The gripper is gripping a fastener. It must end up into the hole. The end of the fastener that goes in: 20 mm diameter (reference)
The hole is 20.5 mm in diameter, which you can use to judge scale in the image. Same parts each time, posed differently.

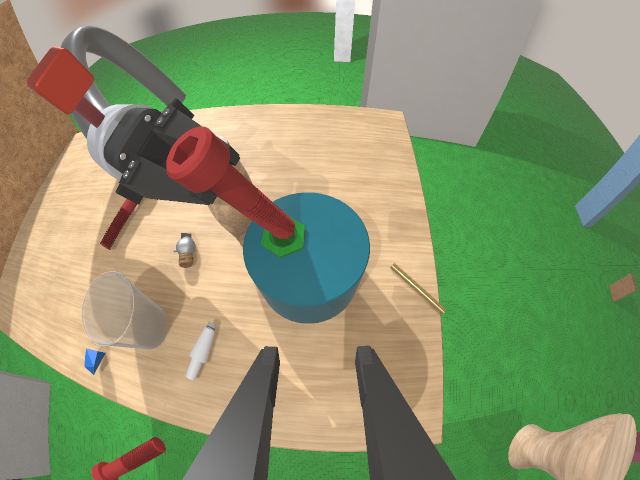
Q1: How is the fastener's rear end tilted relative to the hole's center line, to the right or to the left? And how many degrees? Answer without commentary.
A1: Left, 20°
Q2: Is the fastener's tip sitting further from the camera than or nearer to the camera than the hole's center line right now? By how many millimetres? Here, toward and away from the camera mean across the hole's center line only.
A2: Further, 3.2 mm

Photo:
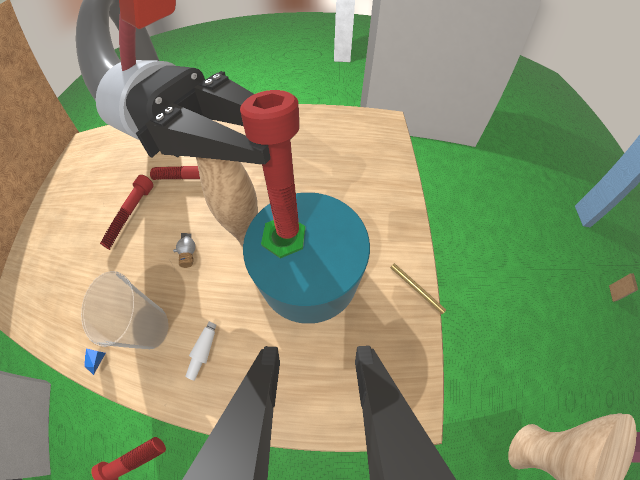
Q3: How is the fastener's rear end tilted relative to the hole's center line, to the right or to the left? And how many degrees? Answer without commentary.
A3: Right, 1°
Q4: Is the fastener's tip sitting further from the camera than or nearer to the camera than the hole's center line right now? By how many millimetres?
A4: Further, 3.6 mm

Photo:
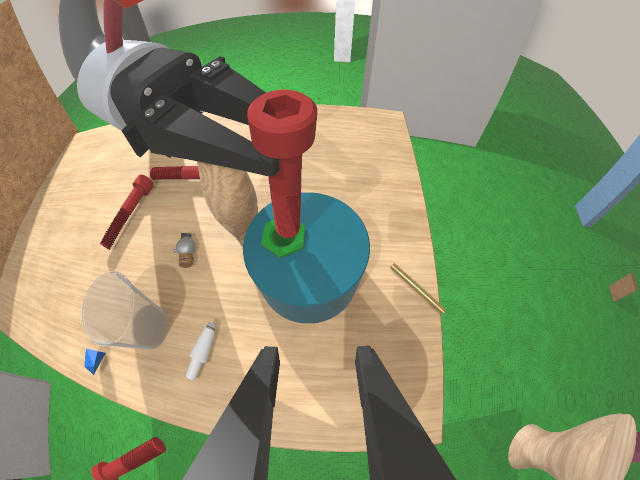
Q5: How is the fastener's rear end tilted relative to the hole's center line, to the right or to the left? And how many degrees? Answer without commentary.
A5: Right, 3°

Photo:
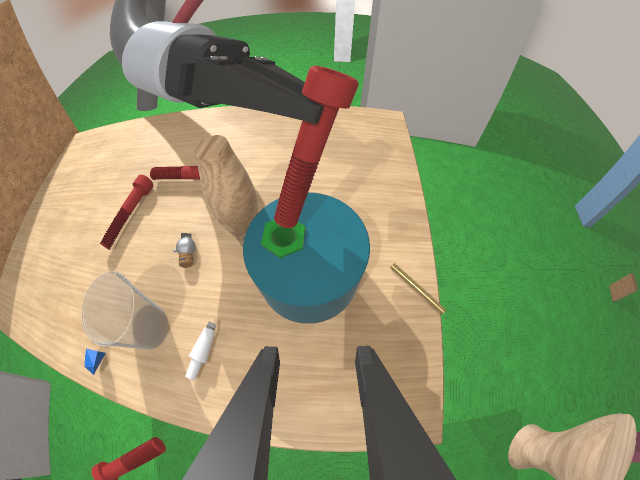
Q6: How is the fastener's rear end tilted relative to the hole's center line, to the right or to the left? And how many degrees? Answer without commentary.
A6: Right, 21°
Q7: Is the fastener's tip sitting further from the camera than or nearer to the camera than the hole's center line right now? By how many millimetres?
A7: Further, 4.1 mm

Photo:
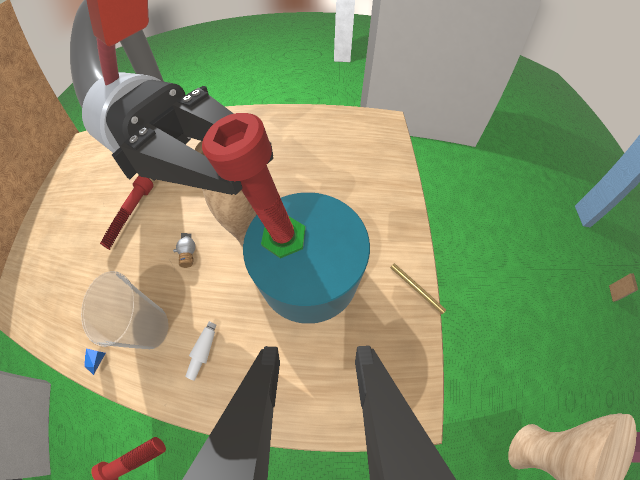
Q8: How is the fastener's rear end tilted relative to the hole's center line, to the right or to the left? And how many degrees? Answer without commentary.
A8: Left, 7°
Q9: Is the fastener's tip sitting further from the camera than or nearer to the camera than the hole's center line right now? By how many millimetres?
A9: 0.0 mm

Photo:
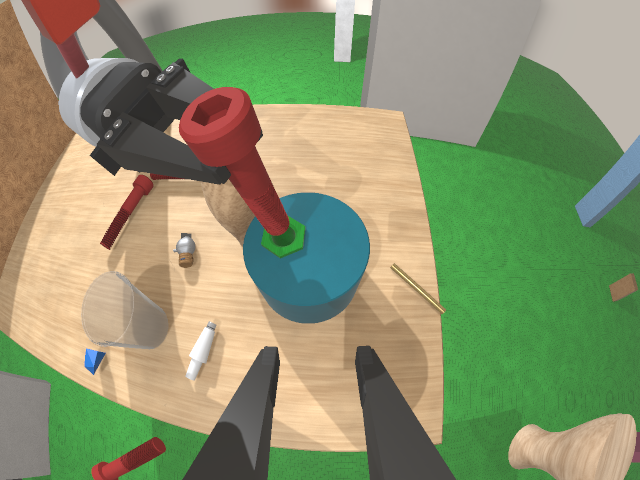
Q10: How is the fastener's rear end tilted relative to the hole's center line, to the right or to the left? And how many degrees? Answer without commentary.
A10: Left, 7°
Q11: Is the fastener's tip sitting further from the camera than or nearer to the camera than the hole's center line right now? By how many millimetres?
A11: Nearer, 3.8 mm

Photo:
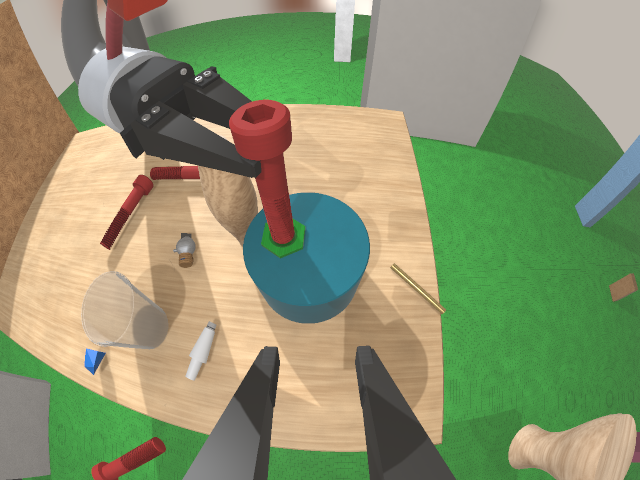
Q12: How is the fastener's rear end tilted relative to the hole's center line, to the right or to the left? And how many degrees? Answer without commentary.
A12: 0°
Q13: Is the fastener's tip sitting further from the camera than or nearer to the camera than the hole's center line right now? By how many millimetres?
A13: Further, 0.1 mm

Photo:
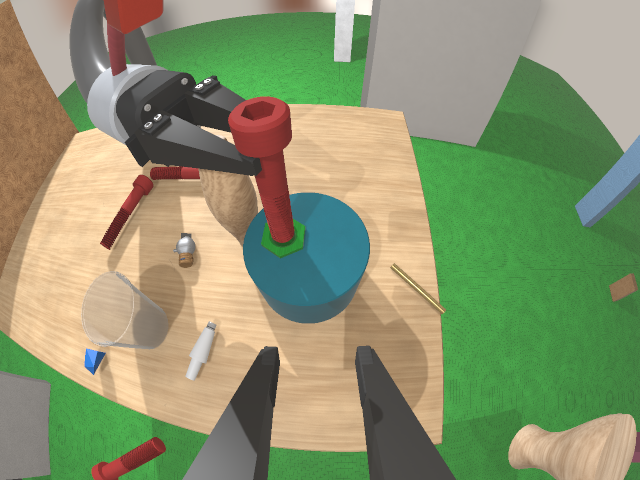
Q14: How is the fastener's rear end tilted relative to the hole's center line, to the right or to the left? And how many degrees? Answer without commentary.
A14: 0°
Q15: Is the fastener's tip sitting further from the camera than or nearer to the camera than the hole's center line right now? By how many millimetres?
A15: 0.0 mm
